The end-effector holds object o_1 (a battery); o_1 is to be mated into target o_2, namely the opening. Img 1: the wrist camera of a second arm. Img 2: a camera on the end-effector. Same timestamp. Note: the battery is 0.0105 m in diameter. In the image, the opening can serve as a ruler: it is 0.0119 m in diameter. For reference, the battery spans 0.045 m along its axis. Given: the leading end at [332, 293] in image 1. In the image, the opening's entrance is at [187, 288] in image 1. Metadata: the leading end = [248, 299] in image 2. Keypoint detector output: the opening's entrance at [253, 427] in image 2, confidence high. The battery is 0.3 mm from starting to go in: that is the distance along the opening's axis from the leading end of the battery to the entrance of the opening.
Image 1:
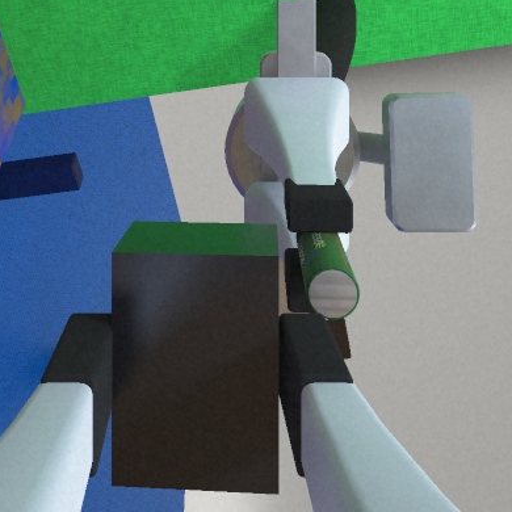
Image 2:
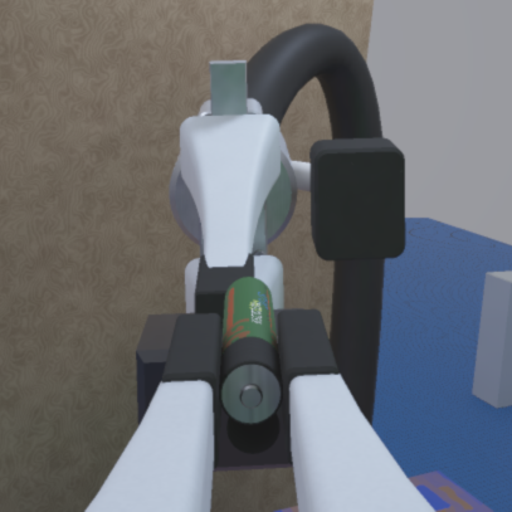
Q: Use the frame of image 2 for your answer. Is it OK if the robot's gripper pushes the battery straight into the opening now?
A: No. Move the battery 0.0287 m farther from the camera. Then push it straight in.
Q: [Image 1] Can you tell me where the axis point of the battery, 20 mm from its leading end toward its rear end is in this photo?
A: [324, 263]
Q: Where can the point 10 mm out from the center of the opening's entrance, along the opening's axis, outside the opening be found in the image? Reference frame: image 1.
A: [192, 273]
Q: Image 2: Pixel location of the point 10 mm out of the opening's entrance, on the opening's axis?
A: [254, 452]
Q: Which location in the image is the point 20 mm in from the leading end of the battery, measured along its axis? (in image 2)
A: [249, 335]
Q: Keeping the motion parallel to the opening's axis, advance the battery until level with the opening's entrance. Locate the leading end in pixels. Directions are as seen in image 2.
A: [248, 299]
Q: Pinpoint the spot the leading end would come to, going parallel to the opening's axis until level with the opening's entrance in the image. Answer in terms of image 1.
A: [333, 294]
